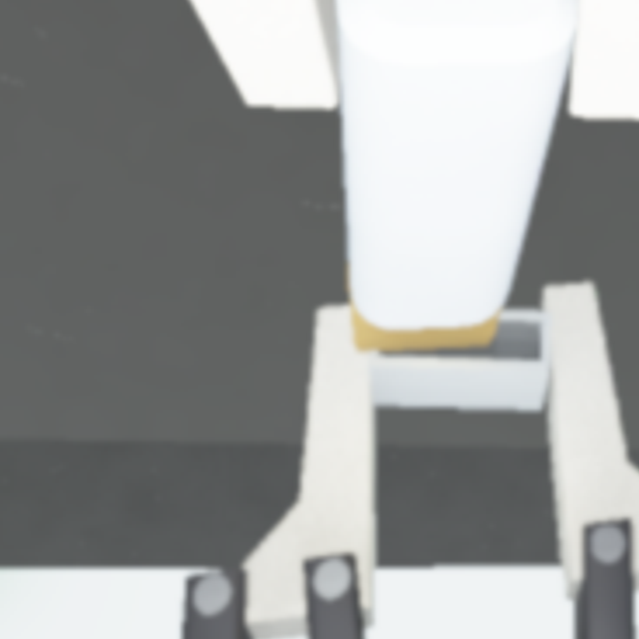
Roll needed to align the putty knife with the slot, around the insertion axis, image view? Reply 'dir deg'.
cw 5

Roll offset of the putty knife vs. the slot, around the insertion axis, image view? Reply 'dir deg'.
ccw 5

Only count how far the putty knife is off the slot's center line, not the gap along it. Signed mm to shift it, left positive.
-5.3 mm

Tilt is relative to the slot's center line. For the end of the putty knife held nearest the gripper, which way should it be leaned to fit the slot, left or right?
left

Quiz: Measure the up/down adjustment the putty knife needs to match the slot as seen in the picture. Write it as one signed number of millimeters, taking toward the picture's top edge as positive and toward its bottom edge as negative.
+1.4 mm

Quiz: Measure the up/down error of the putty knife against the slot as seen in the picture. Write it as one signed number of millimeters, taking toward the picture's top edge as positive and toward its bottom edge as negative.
-1.4 mm
